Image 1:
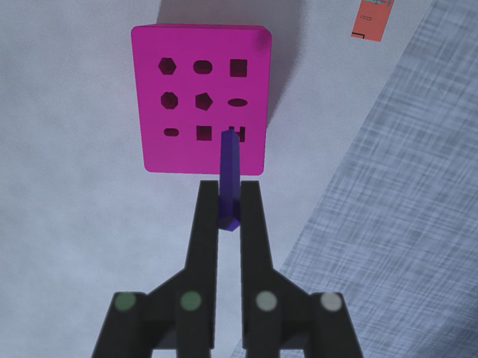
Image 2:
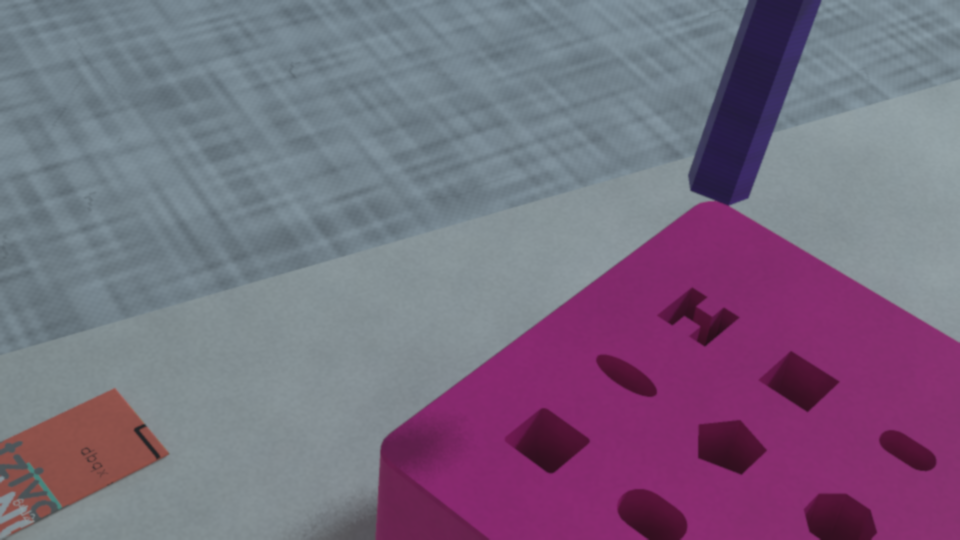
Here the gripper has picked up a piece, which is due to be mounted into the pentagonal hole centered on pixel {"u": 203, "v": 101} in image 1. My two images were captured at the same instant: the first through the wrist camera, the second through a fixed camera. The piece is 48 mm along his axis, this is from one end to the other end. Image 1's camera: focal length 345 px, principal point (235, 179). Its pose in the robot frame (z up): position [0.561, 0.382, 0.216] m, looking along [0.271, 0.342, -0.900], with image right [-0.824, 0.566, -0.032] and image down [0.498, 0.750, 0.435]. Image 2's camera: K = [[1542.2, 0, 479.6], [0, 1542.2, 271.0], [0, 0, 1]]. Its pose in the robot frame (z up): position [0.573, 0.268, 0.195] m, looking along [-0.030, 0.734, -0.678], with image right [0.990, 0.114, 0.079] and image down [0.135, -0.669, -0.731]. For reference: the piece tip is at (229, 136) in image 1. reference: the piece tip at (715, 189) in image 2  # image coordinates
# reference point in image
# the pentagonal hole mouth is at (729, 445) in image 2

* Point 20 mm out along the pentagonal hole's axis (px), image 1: (198, 112)
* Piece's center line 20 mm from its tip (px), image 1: (229, 167)
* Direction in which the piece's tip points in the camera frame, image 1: [-0.01, -0.69, 0.72]
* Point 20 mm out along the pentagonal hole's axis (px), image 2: (760, 335)
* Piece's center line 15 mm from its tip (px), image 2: (755, 77)
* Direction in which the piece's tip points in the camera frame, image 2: [-0.25, 0.86, 0.45]
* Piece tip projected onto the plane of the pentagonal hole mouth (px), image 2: (675, 357)
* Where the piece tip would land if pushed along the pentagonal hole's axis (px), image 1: (232, 117)
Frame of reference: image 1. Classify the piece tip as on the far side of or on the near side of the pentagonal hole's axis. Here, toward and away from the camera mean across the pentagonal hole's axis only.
Far side
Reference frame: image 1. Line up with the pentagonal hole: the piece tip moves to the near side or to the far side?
Near side
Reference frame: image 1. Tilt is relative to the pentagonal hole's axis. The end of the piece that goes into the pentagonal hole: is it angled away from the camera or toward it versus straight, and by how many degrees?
Toward the camera, 16°
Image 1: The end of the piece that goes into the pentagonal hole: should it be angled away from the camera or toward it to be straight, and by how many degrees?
Away from the camera, 16°
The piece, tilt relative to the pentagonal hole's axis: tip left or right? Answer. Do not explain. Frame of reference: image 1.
Left
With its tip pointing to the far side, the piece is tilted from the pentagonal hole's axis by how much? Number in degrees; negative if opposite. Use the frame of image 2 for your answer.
-17
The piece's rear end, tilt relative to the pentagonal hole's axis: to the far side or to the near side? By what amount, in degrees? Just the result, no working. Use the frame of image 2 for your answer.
17 degrees to the far side
